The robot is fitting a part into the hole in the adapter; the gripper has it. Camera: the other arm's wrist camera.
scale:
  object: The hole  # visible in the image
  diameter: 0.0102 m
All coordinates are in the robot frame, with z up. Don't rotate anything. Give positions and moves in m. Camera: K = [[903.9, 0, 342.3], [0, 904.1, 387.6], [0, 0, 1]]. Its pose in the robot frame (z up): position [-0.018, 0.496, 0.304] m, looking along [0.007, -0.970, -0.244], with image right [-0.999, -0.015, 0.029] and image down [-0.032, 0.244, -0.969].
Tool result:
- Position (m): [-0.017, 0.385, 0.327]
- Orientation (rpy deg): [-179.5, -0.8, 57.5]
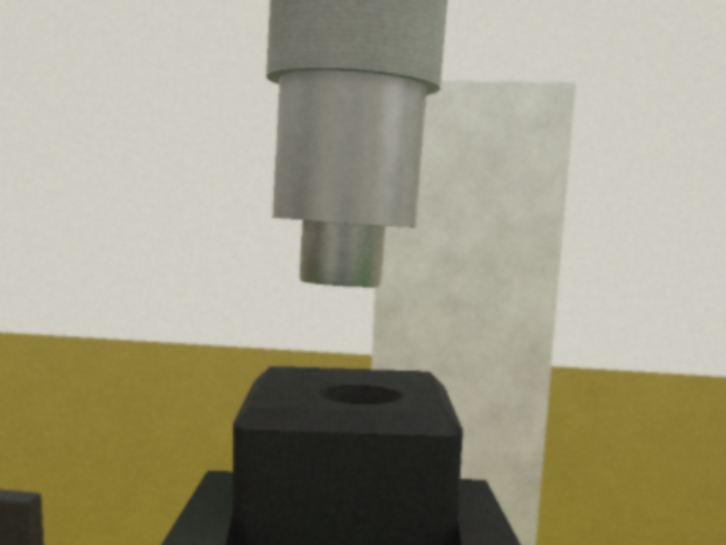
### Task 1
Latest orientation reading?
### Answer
[-179.5, -0.8, 57.5]

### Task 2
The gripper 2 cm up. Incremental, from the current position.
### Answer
[0.000, 0.000, 0.020]
